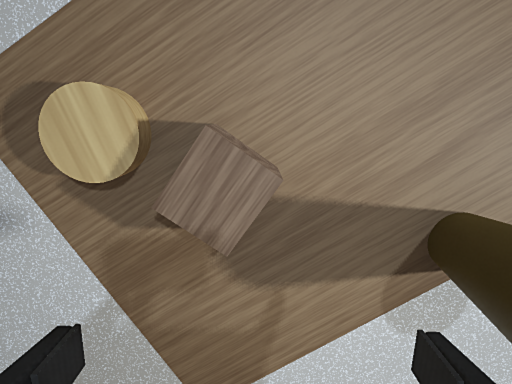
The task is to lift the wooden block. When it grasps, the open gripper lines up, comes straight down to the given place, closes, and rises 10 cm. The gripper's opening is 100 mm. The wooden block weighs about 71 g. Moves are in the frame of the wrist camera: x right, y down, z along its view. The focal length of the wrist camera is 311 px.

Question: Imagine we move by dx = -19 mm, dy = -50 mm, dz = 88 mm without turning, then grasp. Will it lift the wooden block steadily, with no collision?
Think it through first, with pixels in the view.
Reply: Open fingertips: (133, 184) and (304, 188)
Their height above the table: 27 mm
Way in: clear.
The fingers overlap it by 19 mm from their tips.
Width at the pads: 67 mm
Once gripped, the pads press on it about 20° from head-on.
Weight: about 71 g
Center of mass: (221, 185), 0 mm horizontally from the middle of where it's gripped
The pads can hold that.
Answer: Yes
